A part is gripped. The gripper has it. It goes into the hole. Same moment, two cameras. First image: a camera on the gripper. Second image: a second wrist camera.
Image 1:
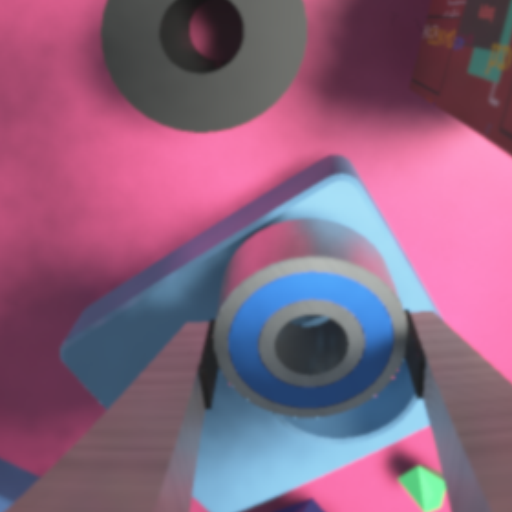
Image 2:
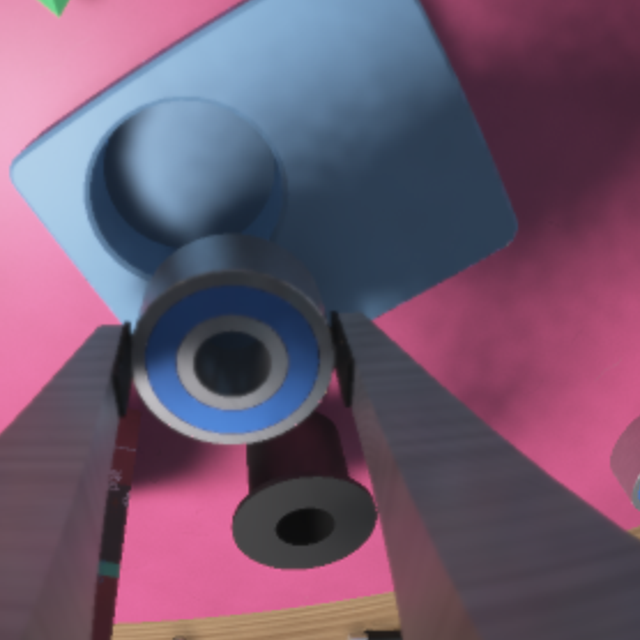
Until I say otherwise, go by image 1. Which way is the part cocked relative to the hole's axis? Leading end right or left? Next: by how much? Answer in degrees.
Left, 1°

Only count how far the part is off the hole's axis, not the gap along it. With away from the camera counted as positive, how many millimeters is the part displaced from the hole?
-26.3 mm

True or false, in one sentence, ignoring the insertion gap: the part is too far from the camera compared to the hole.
False, it is not too far from the camera.

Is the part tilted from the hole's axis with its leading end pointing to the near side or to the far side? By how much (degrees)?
Near side, 3°
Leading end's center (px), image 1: (307, 298)
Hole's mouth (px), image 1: (343, 383)
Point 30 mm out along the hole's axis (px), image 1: (354, 467)
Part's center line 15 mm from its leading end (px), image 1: (310, 337)
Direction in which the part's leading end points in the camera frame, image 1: [-0.04, -0.49, 0.87]
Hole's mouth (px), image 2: (185, 197)
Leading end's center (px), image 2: (232, 319)
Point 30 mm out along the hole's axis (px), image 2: (177, 264)
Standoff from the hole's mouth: 3.7 mm
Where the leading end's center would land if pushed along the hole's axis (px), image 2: (231, 310)
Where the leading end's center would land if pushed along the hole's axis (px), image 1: (306, 291)

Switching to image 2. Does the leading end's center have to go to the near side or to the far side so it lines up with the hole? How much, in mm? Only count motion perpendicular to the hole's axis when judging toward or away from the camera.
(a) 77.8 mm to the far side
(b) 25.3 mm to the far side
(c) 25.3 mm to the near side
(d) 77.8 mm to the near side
c

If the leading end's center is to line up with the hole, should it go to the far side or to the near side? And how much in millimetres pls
Near side, 25.3 mm
